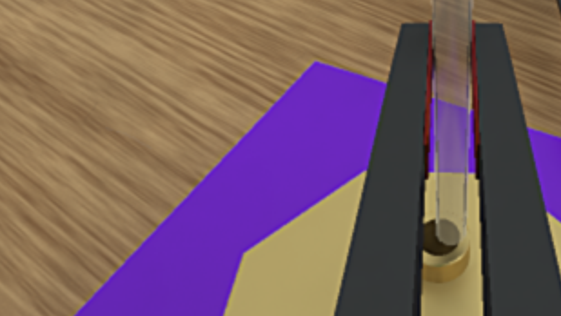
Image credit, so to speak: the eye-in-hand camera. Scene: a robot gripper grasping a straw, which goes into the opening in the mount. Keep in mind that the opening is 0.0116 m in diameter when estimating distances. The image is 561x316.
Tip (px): (451, 231)
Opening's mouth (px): (438, 236)
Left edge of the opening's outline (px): (417, 237)
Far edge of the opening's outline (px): (438, 218)
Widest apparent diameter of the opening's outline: 43 px
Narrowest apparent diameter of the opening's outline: 37 px
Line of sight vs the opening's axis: 35 deg
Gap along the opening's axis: 6 mm
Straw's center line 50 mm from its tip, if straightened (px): (451, 89)
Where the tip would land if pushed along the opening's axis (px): (451, 245)
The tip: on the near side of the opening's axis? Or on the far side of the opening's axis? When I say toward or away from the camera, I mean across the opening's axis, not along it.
Near side
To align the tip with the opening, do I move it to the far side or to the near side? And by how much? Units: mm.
Far side, 3 mm
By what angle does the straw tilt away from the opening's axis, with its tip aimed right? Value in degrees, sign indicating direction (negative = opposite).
0
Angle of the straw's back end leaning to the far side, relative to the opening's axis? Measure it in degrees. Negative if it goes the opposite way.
-1
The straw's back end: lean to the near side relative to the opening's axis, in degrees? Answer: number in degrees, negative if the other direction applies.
1
